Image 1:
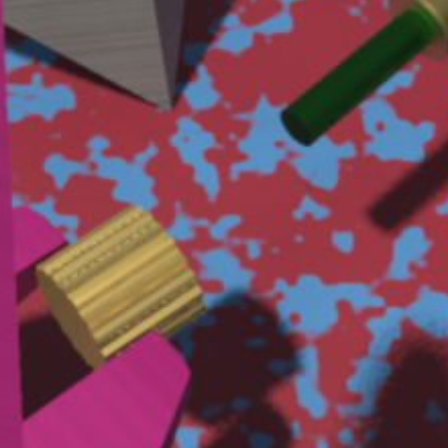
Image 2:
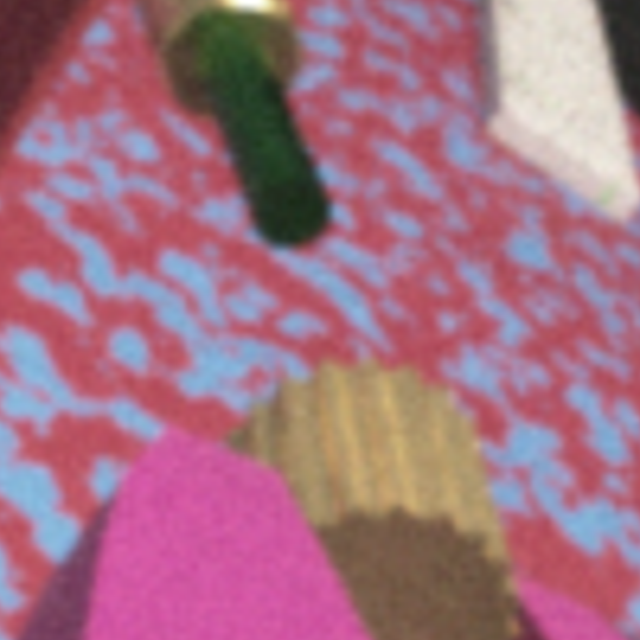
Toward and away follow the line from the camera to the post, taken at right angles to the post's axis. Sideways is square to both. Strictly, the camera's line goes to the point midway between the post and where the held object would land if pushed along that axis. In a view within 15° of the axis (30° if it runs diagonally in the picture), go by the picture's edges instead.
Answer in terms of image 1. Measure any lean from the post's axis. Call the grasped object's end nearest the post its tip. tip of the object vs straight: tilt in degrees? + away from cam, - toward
-3.0°
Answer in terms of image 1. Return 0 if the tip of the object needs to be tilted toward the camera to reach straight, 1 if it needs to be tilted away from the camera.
1
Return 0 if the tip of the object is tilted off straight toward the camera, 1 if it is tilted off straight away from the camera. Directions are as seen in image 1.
0
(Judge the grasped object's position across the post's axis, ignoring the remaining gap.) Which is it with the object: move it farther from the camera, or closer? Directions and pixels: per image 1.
Move it closer to the camera, 3.5 mm.
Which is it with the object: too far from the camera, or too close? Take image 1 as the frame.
Too far from the camera, 3.5 mm.
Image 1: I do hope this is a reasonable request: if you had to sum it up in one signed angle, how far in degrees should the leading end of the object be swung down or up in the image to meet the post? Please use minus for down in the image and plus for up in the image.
+6.5°
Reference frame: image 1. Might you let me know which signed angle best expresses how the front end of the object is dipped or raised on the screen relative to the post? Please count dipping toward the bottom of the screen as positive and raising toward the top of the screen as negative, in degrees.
+6.5°
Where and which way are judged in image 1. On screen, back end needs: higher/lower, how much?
Lower, 6.5°
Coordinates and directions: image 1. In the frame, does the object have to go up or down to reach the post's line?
It has to go up in the frame.
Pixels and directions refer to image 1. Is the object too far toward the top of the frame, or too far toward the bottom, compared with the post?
Too far toward the bottom
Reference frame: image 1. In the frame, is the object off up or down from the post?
down
